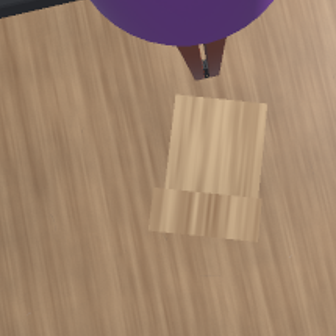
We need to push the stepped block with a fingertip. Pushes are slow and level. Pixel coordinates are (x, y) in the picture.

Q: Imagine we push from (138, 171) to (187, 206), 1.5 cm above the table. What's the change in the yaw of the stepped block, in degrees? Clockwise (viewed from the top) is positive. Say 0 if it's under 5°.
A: -22
